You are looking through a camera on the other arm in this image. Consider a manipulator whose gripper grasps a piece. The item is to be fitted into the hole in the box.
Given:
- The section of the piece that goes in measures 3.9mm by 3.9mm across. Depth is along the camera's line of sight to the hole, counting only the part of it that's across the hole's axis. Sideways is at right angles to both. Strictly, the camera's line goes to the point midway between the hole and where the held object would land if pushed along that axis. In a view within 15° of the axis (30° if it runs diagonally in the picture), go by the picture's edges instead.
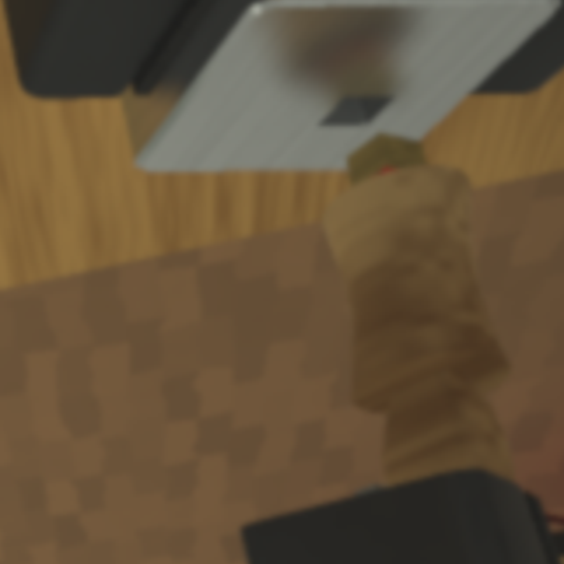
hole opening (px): (356, 111)
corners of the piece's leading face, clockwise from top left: (345, 155), (380, 130), (422, 140), (386, 165)
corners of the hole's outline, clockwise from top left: (343, 97), (396, 96), (368, 125), (317, 125)
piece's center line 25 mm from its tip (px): (436, 420)
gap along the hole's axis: 2 mm
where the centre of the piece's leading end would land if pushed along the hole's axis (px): (376, 125)

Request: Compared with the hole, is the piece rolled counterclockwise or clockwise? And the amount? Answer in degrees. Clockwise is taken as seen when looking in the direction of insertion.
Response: Can't tell exactly from this view: somewhere between 37° clockwise and 7° clockwise. I'd look again from closer, or from another side.

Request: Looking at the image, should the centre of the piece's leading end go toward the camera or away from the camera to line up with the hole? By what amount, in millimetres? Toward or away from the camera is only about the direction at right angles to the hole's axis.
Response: toward, 4 mm

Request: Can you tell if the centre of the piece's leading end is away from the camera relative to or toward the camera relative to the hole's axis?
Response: away

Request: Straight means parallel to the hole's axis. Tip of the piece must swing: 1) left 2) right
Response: 1

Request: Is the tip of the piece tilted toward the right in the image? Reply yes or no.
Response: yes

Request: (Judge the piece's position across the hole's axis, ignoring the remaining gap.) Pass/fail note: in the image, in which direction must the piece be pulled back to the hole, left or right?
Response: Left

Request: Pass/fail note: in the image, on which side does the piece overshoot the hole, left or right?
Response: Right

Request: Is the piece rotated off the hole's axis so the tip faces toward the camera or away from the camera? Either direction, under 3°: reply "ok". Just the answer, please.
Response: away

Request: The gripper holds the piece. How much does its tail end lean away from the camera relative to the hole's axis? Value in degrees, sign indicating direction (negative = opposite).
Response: -5
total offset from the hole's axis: 4 mm
